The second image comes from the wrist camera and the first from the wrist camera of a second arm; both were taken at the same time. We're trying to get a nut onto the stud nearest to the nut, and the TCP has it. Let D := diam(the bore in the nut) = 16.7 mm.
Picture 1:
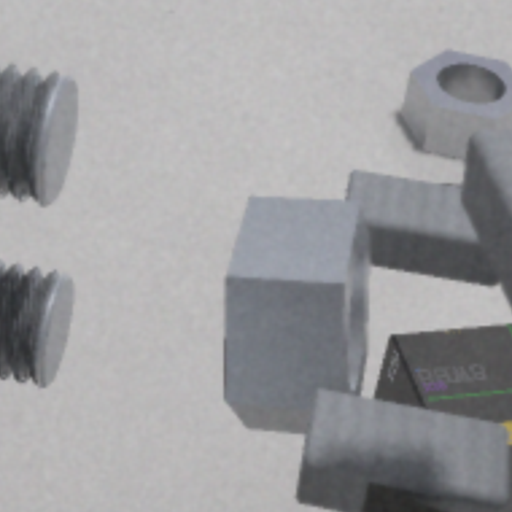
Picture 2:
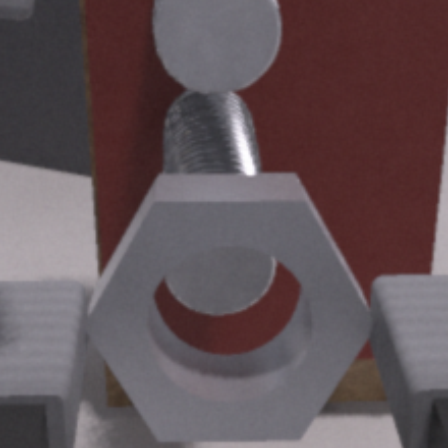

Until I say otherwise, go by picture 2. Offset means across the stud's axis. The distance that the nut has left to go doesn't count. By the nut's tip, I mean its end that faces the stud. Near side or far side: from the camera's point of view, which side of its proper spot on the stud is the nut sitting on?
Near side

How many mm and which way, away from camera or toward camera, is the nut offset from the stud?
10.2 mm toward the camera.

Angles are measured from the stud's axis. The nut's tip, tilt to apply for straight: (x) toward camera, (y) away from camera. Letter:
x

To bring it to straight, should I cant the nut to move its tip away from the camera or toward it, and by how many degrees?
Tip toward the camera, 11°
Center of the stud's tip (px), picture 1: [59, 331]
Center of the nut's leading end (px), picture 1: [246, 313]
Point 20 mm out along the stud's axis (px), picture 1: [208, 362]
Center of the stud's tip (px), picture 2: [219, 267]
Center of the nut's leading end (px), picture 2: [226, 285]
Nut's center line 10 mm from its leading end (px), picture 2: [228, 314]
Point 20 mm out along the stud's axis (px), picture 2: [225, 344]
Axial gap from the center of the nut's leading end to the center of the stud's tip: 24.0 mm
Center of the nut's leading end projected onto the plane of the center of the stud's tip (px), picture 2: [218, 198]
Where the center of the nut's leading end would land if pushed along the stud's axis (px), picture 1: [60, 276]

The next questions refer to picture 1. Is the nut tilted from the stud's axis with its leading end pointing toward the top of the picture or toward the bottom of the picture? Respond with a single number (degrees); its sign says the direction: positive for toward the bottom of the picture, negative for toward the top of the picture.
7
